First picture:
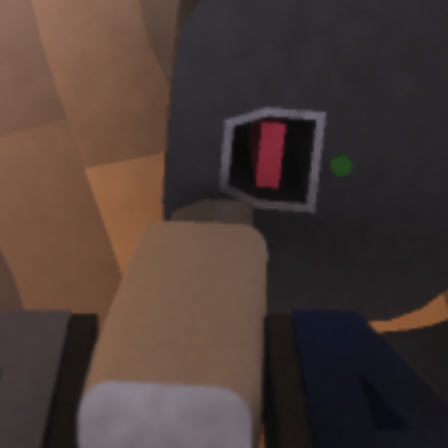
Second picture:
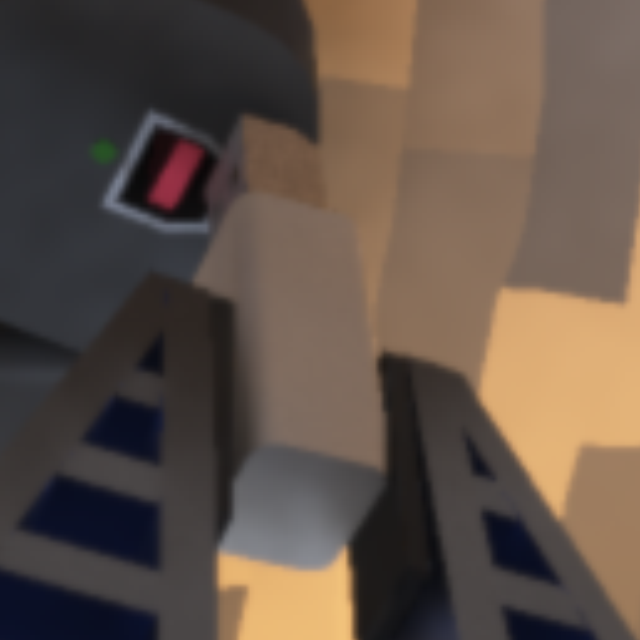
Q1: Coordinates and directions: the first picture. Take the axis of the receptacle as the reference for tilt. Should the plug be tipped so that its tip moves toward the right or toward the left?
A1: Its tip should move toward the left.

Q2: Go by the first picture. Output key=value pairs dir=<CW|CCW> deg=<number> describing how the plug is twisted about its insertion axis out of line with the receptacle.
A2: dir=CCW deg=5

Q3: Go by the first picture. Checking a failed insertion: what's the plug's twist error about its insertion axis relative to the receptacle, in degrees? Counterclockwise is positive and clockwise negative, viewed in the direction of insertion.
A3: 5°

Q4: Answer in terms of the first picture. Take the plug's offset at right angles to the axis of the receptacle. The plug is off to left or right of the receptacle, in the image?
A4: Left

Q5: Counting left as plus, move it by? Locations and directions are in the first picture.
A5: -6 mm

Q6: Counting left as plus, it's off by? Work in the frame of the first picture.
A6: 6 mm

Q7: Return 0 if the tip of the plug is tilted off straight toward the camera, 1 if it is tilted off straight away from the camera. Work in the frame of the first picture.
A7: 1

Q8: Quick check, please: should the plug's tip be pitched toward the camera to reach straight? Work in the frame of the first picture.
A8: Yes

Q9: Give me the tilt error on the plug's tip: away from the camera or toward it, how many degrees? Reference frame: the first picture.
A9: Away from the camera, 8°

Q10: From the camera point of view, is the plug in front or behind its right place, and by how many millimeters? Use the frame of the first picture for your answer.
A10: Behind, 6 mm

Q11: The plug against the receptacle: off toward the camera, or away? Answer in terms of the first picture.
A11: away

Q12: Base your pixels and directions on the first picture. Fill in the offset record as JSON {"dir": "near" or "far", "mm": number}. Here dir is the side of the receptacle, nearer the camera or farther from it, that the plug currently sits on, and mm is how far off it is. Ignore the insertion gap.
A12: {"dir": "far", "mm": 6}
